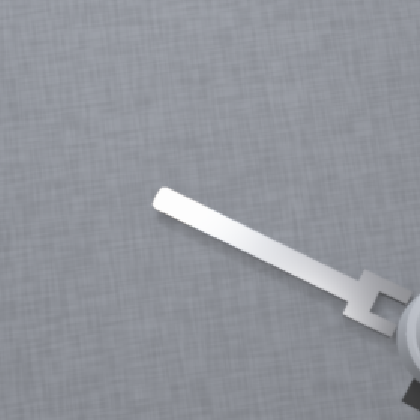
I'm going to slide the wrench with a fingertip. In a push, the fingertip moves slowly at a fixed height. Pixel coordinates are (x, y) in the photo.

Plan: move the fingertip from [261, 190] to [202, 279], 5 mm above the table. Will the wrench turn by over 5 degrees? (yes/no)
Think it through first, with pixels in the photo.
In the photo, it goes mostly down.
The center of mass is at [289, 260].
The push's line passes left of the center of mass.
Pushing down, left of the center of mass, turns it counterclockwise.
Answer: yes
